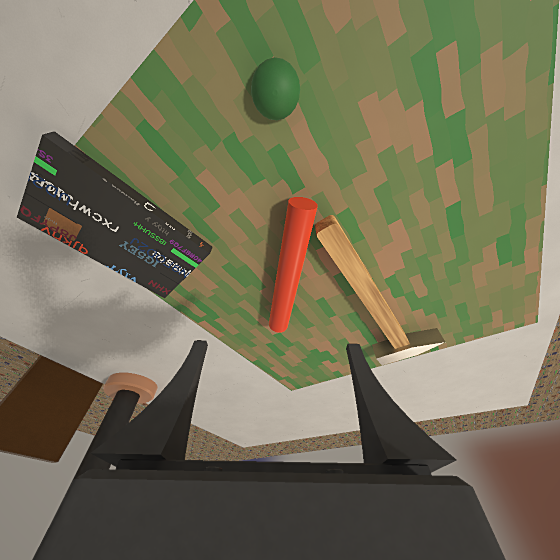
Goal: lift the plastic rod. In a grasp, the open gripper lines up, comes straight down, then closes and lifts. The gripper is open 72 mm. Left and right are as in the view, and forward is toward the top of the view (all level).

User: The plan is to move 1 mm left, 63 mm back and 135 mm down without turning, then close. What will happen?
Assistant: It's held firmly, and lifts cleanly.
